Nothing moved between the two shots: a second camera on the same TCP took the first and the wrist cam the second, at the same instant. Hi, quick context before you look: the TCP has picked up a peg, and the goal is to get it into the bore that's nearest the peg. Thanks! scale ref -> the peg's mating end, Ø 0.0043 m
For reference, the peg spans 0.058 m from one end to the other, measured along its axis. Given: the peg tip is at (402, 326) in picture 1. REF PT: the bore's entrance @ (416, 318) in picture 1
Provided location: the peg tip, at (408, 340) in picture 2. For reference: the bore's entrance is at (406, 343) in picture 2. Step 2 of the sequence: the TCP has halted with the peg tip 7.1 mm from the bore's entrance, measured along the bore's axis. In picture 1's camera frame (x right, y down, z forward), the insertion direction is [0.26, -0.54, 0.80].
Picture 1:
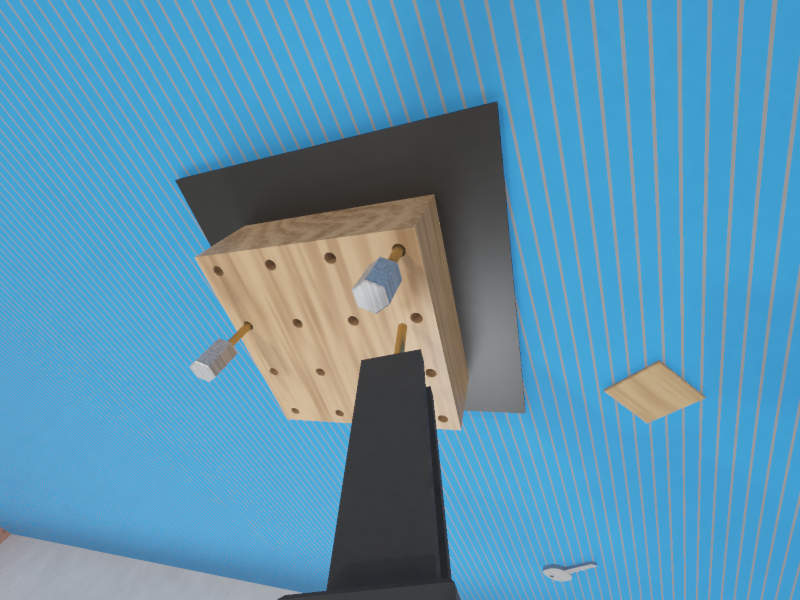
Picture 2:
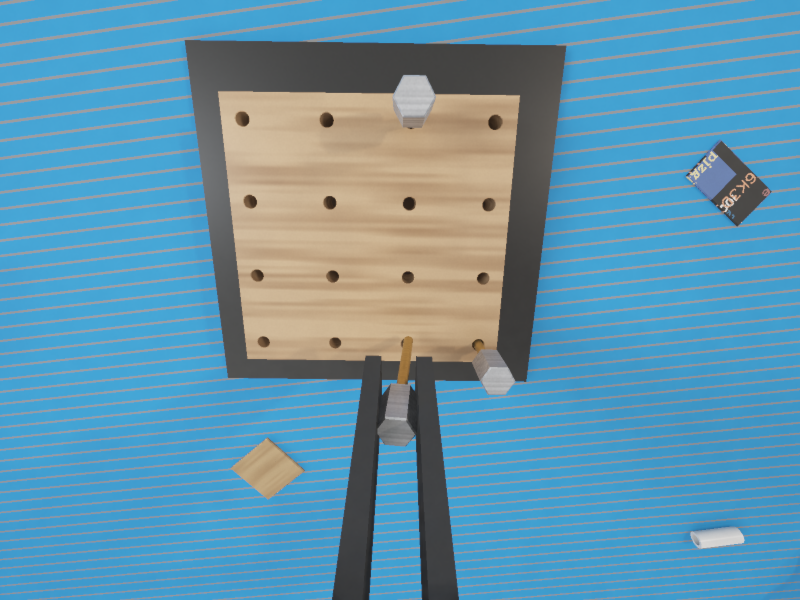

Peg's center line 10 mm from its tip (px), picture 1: (400, 342)
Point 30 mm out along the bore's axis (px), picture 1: (399, 362)
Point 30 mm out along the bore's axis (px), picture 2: (407, 372)
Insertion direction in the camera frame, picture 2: [0.00, -0.27, 0.96]
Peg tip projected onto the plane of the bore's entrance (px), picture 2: (408, 334)
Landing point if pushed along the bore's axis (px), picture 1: (406, 317)
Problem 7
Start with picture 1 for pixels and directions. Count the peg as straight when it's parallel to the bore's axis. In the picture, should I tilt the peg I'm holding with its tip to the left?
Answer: No
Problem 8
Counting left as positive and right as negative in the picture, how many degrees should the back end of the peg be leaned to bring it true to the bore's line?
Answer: 10.3°
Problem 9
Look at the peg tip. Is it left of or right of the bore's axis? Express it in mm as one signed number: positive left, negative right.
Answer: 4
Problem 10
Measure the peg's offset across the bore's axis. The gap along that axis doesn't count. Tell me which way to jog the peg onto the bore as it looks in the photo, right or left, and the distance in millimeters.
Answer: Right, 4 millimeters
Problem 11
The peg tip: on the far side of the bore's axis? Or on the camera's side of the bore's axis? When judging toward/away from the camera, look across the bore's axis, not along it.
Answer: Far side
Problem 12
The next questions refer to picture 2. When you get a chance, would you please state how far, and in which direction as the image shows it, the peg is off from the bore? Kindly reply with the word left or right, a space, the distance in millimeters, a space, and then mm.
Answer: right 1 mm
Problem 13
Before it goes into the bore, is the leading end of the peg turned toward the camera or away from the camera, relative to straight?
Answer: toward
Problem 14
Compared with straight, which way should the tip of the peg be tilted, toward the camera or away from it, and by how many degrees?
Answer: Away from the camera, 8.6°
